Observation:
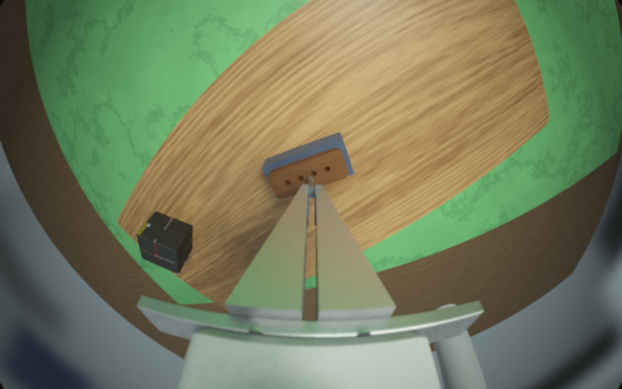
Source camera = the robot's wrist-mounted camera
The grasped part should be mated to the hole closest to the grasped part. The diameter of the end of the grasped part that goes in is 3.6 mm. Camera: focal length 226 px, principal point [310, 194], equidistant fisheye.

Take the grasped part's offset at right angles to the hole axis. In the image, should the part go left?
No
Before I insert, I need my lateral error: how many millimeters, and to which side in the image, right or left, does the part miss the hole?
3.4 mm, left
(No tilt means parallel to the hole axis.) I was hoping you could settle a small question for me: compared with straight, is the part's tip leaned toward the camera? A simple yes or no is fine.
No
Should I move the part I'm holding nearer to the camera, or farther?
I should move it nearer.
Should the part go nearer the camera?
Yes
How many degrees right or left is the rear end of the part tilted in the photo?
4° right.
